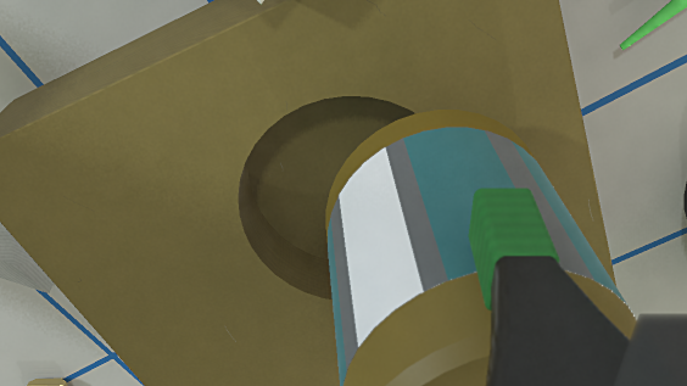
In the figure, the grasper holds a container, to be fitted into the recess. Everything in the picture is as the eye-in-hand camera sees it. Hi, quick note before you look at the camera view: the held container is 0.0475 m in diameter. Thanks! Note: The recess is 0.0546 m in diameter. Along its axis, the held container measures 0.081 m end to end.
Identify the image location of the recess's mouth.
[352, 210]
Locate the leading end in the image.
[432, 212]
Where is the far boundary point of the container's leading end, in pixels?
[435, 290]
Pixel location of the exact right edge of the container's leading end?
[530, 199]
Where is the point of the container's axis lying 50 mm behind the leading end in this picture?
[484, 367]
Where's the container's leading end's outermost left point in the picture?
[335, 225]
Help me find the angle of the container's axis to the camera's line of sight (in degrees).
32.0 degrees
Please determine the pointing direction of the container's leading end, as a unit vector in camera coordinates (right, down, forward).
[-0.08, -0.66, 0.74]
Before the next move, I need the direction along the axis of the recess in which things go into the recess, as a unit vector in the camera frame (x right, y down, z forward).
[0.00, -0.66, 0.75]
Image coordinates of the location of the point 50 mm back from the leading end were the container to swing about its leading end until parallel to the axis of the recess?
[459, 365]
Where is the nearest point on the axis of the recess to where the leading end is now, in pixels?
[352, 236]
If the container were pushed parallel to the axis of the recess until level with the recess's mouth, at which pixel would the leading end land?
[428, 187]
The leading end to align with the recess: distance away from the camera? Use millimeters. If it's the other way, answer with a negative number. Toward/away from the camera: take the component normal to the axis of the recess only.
4.2
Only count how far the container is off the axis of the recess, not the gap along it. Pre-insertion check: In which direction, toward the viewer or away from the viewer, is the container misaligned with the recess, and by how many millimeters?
Toward the viewer, 4.2 mm
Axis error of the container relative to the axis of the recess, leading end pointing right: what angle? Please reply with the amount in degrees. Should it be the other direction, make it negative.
-4.6
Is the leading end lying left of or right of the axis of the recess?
Right
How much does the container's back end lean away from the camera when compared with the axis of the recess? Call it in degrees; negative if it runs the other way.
1.2
